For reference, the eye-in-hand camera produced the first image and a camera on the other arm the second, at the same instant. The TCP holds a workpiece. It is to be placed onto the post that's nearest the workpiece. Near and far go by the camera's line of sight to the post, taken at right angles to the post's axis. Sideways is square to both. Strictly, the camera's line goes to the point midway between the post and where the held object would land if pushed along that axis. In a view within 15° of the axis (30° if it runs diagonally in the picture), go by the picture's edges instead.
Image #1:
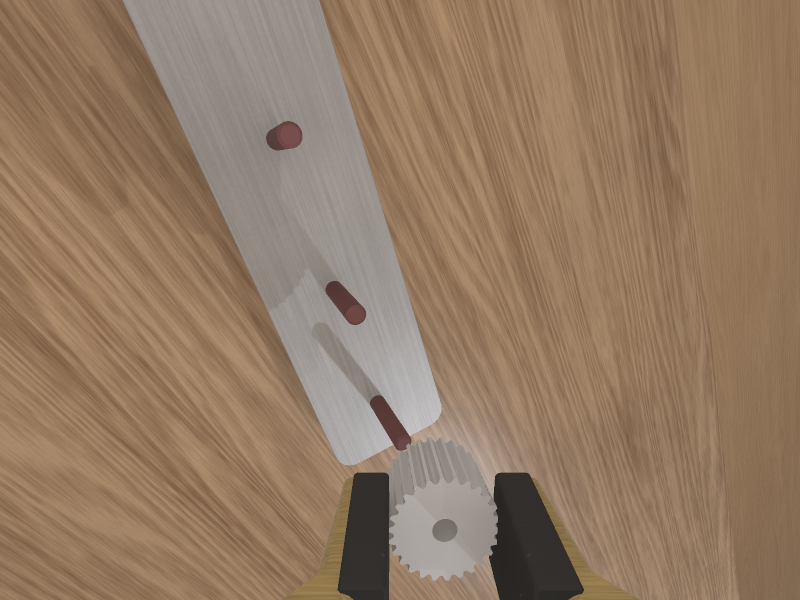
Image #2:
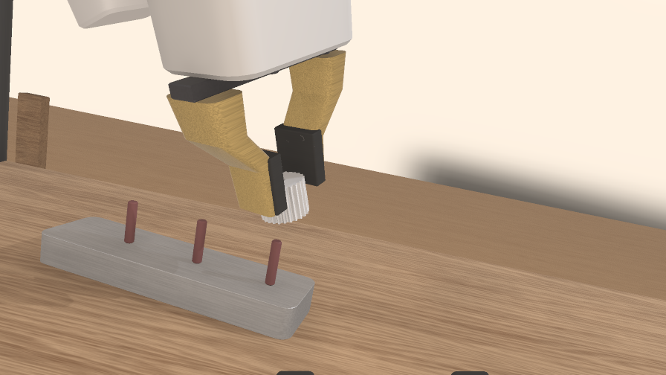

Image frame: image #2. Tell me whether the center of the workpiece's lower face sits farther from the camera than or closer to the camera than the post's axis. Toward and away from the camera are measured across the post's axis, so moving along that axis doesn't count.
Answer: farther

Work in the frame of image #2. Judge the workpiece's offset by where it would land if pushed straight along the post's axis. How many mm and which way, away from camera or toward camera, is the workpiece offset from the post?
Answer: 0.7 mm away from the camera.

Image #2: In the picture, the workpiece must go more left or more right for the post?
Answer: More left

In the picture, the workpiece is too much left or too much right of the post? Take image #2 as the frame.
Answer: Too much right

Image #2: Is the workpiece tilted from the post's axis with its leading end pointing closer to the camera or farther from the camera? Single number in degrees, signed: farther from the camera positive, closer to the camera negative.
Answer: 9

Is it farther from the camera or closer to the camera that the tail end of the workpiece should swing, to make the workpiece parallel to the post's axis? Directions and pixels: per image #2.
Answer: farther

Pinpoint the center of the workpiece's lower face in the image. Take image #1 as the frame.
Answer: (432, 481)

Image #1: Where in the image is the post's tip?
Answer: (404, 444)

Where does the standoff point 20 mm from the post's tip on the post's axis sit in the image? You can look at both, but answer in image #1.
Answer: (436, 495)

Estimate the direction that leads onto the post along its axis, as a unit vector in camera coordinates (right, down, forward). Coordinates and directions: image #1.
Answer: [-0.36, -0.30, 0.88]

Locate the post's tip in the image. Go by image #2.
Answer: (277, 240)

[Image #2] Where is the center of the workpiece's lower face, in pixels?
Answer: (285, 213)

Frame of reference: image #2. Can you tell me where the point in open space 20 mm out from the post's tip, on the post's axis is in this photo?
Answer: (283, 202)

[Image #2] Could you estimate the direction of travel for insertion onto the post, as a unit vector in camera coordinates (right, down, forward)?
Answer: [-0.19, 0.96, 0.20]

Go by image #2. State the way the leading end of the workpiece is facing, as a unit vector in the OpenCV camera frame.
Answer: [0.12, 0.92, 0.37]

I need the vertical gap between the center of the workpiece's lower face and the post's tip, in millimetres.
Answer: 14.6 mm

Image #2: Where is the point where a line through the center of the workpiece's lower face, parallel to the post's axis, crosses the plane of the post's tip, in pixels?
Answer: (280, 240)

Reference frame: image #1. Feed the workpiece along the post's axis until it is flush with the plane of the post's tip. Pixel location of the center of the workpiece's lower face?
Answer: (409, 446)

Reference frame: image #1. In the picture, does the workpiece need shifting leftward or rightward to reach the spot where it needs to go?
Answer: It needs shifting leftward.

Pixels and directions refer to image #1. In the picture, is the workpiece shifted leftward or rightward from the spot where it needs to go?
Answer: It's shifted rightward.
